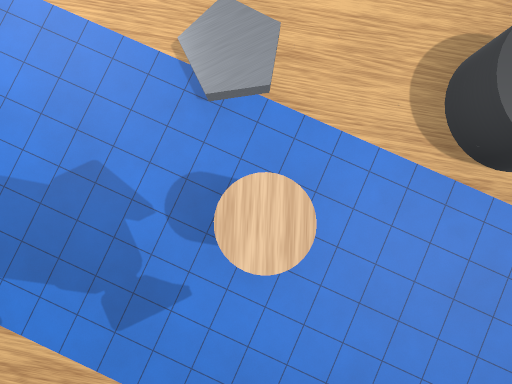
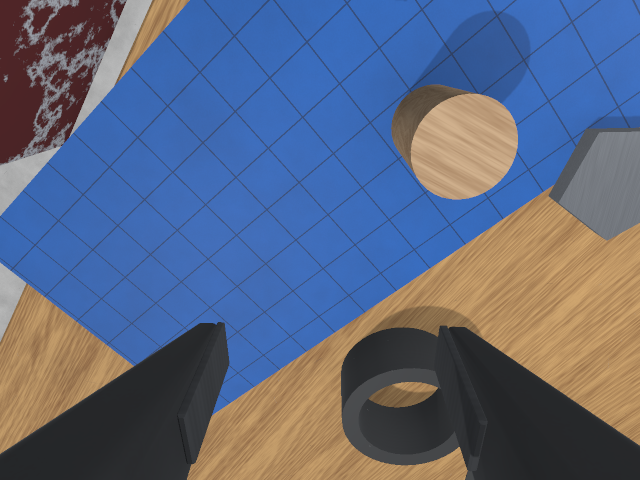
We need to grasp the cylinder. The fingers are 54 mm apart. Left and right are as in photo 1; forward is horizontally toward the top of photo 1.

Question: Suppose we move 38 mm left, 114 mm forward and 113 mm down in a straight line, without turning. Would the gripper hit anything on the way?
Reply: No
